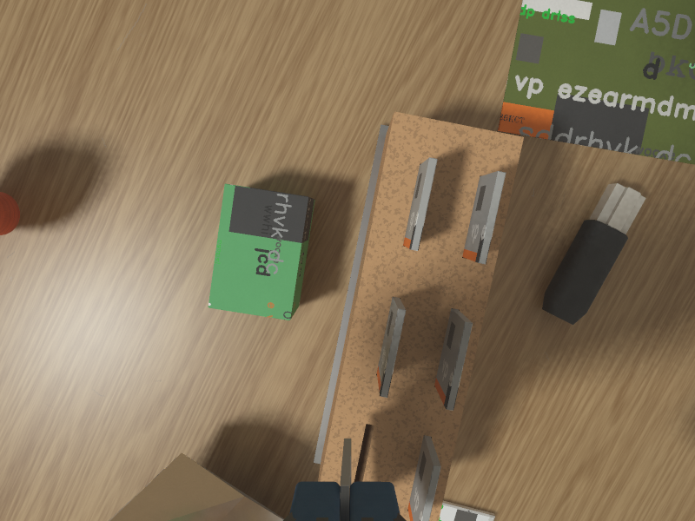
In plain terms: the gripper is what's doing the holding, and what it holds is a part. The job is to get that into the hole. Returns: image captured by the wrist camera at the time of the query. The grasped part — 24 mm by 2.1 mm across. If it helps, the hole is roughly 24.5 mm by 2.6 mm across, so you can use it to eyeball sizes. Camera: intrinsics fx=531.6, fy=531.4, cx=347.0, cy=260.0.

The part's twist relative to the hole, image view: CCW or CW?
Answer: CCW
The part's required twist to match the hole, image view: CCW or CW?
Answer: CW
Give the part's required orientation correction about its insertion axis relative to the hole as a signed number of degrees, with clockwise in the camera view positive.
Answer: 10.9°
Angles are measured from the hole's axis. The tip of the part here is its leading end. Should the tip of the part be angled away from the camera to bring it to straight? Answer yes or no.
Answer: no
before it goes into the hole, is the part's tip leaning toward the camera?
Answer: no
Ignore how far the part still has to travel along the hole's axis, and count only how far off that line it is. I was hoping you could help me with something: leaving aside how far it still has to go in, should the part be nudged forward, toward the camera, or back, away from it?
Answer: back
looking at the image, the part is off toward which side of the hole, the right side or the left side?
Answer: the left side
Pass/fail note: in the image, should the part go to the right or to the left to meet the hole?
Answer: To the right
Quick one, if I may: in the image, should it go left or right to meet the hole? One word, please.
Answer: right
